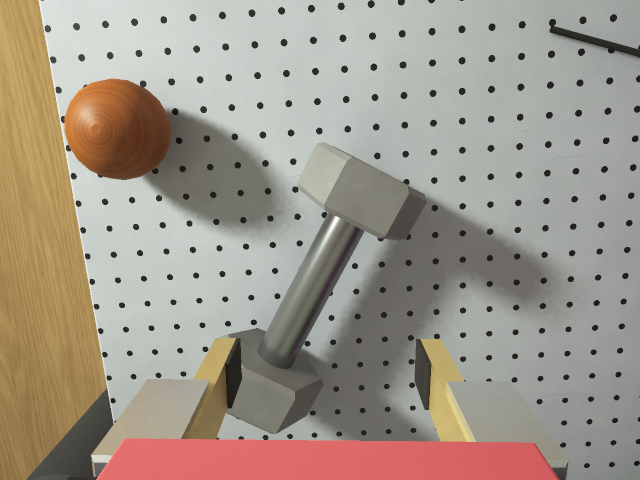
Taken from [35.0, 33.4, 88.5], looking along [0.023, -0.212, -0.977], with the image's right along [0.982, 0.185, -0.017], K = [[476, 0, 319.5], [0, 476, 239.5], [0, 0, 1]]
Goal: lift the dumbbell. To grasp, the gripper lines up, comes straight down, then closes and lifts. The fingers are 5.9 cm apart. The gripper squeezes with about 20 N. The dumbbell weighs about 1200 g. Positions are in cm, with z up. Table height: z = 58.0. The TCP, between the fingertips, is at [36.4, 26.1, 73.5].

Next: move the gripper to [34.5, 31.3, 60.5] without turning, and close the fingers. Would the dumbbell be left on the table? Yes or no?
Yes
